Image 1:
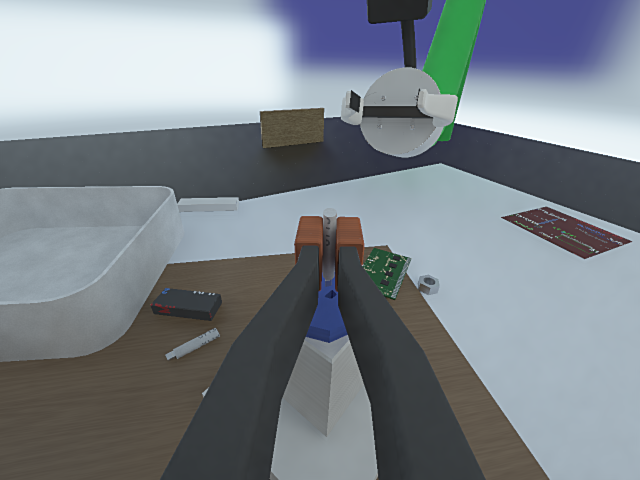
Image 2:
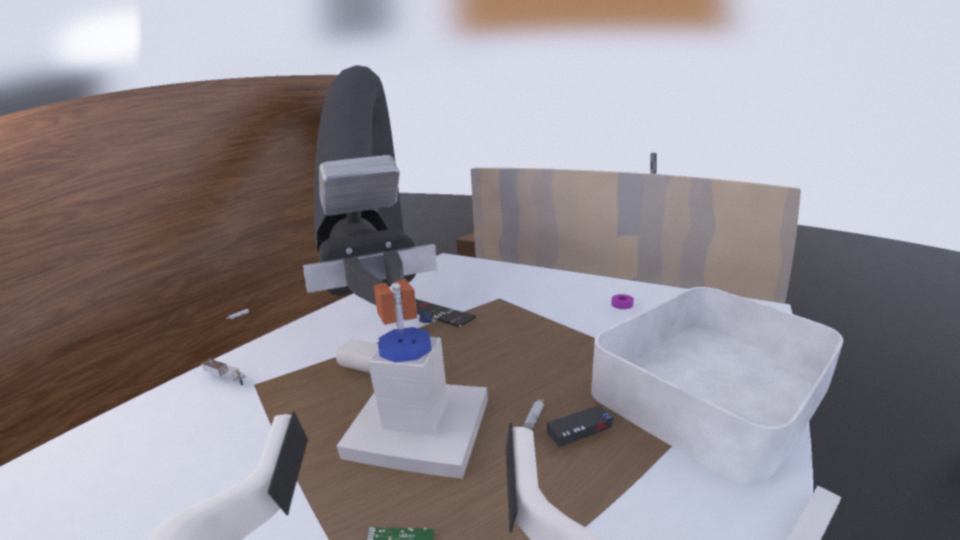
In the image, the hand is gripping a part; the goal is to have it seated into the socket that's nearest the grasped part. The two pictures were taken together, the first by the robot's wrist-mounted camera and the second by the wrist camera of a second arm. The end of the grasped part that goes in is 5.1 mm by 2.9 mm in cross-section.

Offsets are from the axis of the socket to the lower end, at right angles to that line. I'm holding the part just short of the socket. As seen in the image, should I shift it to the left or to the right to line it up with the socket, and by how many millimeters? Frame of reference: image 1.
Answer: To the right, 1.5 mm
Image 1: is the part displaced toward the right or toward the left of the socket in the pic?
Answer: toward the left
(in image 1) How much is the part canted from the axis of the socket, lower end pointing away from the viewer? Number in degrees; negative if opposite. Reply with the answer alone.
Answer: -1
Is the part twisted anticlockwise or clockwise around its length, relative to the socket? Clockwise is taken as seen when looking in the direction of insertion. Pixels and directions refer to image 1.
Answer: Anticlockwise
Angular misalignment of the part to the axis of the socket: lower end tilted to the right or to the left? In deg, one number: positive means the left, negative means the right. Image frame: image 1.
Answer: -1
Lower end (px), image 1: [328, 283]
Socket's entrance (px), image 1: [331, 294]
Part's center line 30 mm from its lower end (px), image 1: [329, 221]
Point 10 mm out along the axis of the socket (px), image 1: [332, 277]
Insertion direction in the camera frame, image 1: [-0.02, 0.84, 0.54]
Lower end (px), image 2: [400, 331]
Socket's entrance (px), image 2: [399, 340]
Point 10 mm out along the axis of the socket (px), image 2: [397, 327]
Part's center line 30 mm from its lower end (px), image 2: [396, 291]
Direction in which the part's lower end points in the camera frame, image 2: [0.03, 0.94, 0.33]
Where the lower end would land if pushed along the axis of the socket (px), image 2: [402, 340]
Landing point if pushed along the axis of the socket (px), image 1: [327, 294]
